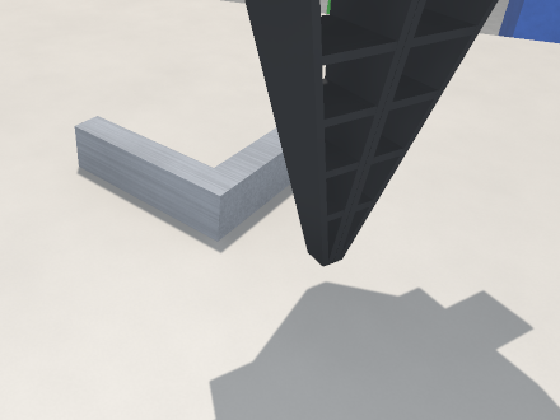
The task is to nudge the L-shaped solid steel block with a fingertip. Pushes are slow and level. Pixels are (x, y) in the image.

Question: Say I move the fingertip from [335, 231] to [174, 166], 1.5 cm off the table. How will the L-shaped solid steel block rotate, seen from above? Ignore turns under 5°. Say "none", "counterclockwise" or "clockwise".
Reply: clockwise
